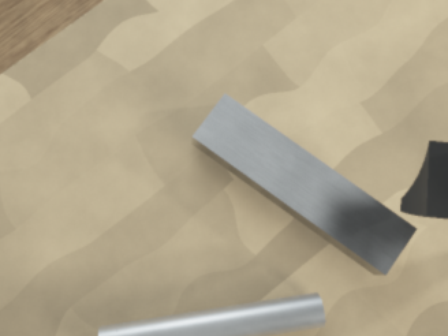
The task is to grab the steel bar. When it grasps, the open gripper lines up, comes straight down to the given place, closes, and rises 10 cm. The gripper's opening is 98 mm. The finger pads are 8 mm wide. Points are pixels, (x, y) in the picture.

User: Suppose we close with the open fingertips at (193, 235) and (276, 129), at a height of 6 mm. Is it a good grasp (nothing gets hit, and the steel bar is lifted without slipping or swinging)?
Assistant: No.
